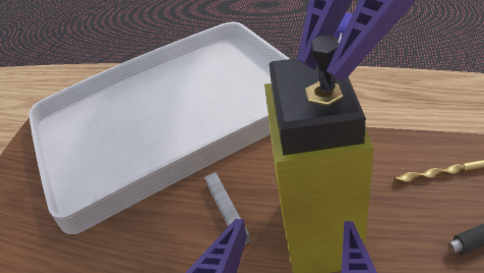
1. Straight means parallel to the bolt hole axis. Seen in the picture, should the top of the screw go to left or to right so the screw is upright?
right

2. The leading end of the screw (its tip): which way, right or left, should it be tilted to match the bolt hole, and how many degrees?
Left, 3°

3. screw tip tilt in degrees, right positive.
3

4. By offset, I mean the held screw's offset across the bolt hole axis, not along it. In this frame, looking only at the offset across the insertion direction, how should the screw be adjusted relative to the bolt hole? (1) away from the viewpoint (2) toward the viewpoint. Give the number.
2

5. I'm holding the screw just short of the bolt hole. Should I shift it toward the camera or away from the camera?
I should shift it toward the camera.

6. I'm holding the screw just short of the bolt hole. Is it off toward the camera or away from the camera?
It's off away from the camera.

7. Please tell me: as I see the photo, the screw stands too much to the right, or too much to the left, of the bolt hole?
Too much to the right

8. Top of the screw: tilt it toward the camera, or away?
Away
